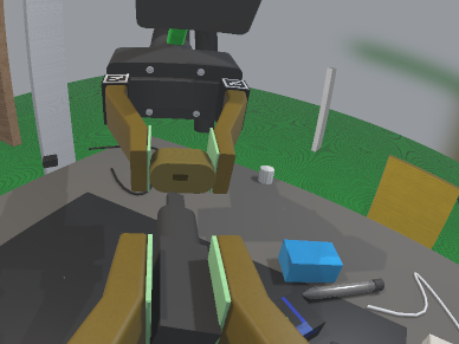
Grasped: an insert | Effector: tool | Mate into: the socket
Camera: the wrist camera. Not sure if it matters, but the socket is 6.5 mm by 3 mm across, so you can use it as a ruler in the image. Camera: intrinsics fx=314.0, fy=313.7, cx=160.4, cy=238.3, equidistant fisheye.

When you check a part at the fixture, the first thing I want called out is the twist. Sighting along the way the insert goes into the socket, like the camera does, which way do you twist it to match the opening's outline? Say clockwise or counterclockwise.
counterclockwise

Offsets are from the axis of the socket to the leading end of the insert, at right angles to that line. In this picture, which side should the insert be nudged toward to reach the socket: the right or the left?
It should be nudged toward the right.

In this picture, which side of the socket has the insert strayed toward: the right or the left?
It has strayed toward the left.

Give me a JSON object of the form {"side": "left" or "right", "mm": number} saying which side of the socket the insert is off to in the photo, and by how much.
{"side": "left", "mm": 3.0}

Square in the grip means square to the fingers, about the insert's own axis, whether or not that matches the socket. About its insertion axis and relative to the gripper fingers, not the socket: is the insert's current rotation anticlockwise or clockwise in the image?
clockwise
